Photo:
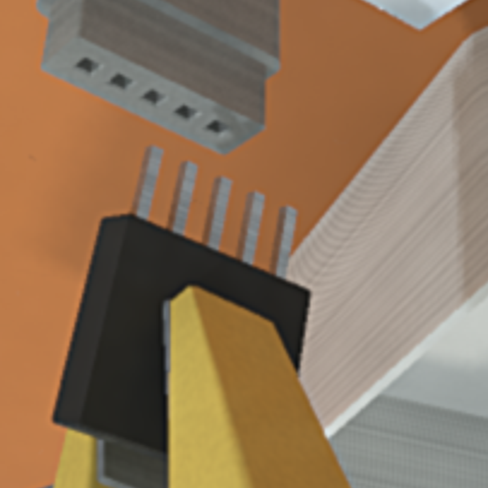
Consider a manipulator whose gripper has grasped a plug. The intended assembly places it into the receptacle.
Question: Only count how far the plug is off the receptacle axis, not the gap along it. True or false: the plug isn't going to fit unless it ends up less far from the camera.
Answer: False

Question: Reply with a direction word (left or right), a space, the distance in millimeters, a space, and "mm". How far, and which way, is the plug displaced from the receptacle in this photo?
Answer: right 9.1 mm

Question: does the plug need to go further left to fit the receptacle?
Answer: yes

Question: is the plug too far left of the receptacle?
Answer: no

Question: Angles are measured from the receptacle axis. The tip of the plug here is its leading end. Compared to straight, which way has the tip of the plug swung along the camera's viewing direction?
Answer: Toward the camera

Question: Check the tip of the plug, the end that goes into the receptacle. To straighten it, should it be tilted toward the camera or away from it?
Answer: Away from it

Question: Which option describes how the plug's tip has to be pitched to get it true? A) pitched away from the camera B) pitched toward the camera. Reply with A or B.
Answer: A

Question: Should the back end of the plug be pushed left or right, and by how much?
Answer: Right, 9°

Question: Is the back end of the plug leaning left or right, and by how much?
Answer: Left, 9°
